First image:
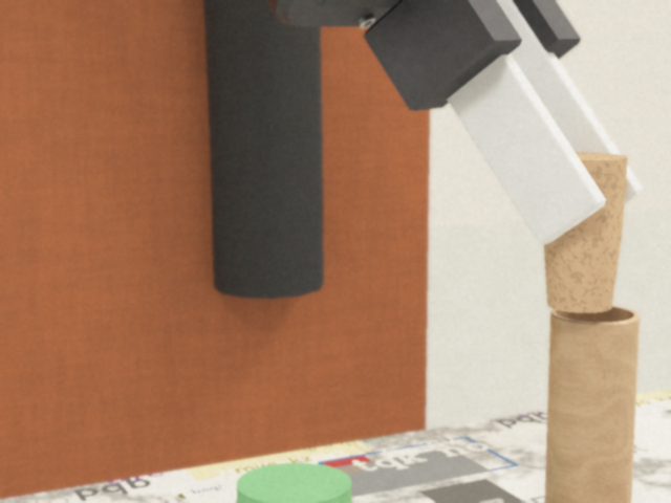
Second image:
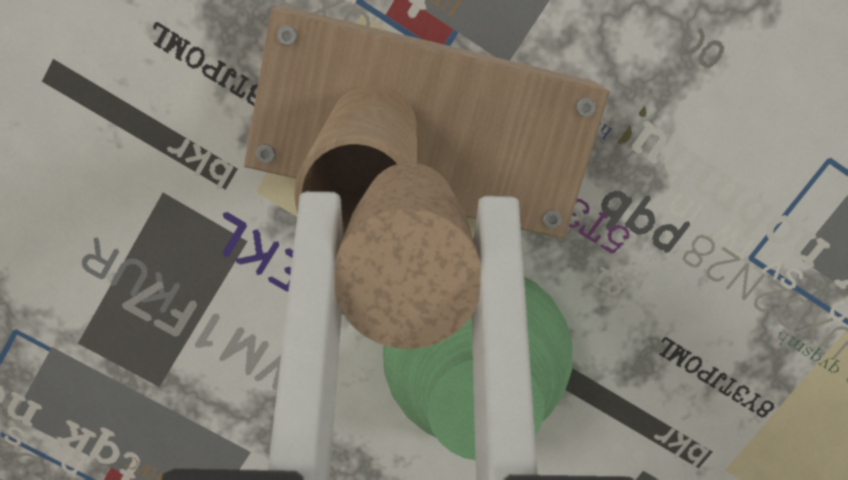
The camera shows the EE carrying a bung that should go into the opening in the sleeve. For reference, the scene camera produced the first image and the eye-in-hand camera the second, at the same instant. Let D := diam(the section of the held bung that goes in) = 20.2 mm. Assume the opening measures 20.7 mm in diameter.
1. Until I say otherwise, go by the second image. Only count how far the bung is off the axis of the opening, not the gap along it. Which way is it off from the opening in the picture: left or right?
Right
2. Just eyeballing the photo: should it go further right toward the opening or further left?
It should go further left.
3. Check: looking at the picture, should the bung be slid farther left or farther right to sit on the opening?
Farther left
